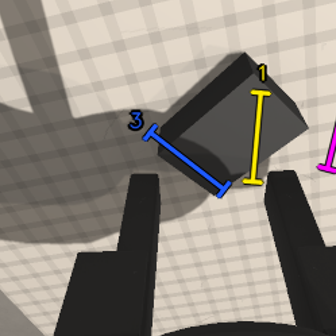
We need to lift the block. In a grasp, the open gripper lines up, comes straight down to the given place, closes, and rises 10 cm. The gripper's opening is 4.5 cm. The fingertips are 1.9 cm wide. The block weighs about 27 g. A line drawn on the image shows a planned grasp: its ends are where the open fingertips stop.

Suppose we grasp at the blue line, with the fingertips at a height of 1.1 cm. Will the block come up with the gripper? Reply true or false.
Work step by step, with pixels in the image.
Open fingertips: [150, 132] and [223, 189]
Way in: clear.
The fingers overlap it by 0.8 cm from their tips.
Width at the pads: 3.1 cm
Once gripped, the pads press on it head-on.
Weight: about 27 g
Center of mass: [228, 127], 2.1 cm horizontally from the middle of where it's gripped
The pads can hold that.
Answer: true
